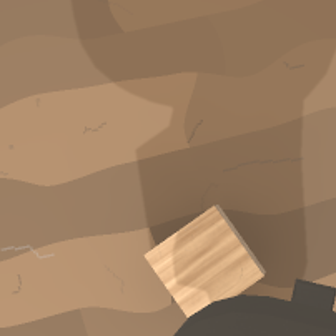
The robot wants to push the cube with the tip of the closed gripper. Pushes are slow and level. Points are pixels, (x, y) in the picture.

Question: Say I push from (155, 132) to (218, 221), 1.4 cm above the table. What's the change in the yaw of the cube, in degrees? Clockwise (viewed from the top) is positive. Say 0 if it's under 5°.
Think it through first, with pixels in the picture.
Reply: In the picture, it goes mostly down.
The center of mass is at (206, 263).
The push's line passes right of the center of mass.
Pushing down, right of the center of mass, turns it clockwise.
Answer: 43
